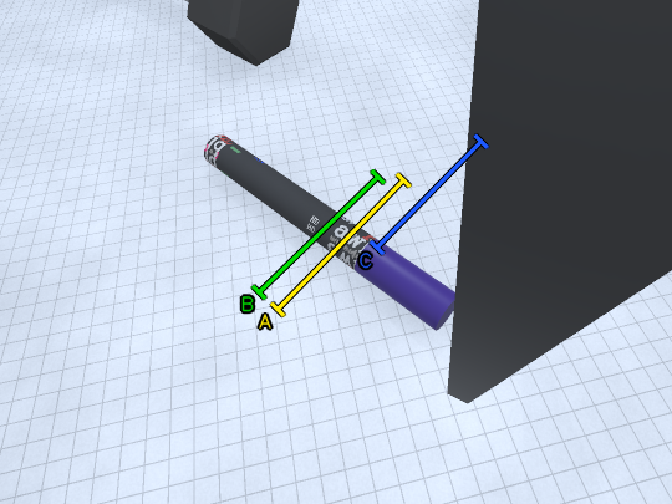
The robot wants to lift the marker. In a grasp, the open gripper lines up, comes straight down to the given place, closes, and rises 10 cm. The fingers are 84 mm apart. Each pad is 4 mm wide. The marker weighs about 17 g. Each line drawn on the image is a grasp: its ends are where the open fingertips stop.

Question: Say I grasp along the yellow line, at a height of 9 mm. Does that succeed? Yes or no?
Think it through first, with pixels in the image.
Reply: Open fingertips: (277, 309) and (403, 180)
Way in: clear.
The fingers overlap it by 7 mm from their tips.
Width at the pads: 15 mm
Once gripped, the pads press on it about 15° from head-on.
Weight: about 17 g
Center of mass: (316, 219), 18 mm horizontally from the middle of where it's gripped
The pads can hold that.
Answer: Yes
